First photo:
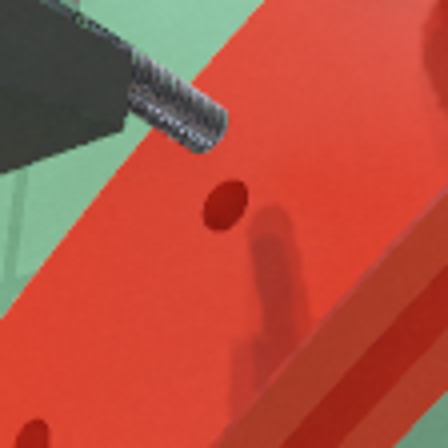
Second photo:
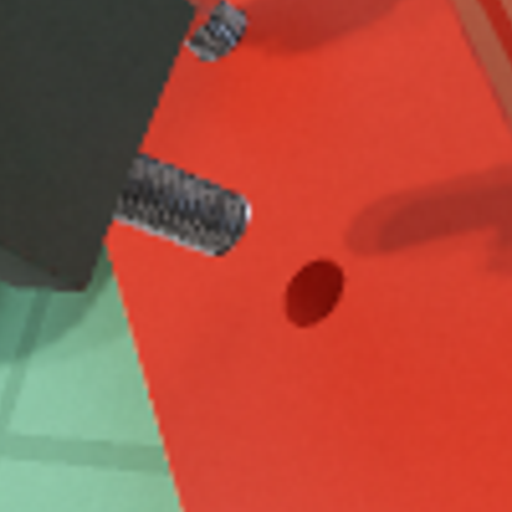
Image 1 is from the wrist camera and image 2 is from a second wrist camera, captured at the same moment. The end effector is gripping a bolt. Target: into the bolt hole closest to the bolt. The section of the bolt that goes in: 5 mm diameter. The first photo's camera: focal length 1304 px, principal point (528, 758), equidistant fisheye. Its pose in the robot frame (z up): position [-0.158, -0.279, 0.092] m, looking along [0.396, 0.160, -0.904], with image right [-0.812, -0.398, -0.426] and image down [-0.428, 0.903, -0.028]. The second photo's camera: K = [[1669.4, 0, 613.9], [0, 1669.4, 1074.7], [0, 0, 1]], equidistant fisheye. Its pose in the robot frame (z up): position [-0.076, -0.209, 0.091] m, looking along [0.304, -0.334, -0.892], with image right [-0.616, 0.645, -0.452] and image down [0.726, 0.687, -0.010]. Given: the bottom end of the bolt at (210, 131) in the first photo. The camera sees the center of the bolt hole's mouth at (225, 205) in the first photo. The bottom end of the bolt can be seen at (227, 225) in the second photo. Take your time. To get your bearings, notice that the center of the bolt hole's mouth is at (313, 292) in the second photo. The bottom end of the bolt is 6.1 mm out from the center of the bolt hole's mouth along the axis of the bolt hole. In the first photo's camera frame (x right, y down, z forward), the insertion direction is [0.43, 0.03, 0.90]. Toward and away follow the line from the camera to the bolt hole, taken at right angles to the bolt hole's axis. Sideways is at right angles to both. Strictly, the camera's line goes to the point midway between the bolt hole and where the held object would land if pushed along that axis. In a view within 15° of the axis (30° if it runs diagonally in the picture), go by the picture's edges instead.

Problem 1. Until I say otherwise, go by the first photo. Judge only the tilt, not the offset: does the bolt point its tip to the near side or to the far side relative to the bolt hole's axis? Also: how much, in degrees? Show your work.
If it were straight, the bolt would be seen about 48° from end-on
It's seen about 56° from end-on
Its rear end leans 56 - 48 = 8° to the far side, so its tip points to the near side
Final answer: near side, 8°

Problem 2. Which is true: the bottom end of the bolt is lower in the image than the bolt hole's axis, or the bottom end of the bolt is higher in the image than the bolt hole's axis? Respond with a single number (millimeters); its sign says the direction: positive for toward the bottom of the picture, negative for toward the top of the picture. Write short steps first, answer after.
Tip at (210, 131), bolt hole at (225, 205)
Gap along the axis ≈ 6.1 mm
Pushed straight in, it lands at (251, 158)
Its miss has a component of 54.1 px toward the top of the picture
Scale that way ≈ 10.82 px/mm
Offset = 54.1 / 10.82 = 5.0 mm
Final answer: -5.0
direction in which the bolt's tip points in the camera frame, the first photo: [0.51, 0.13, 0.85]
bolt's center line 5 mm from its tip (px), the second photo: (174, 204)
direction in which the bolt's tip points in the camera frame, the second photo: [0.56, -0.05, 0.83]
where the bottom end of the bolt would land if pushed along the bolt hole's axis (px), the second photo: (280, 258)
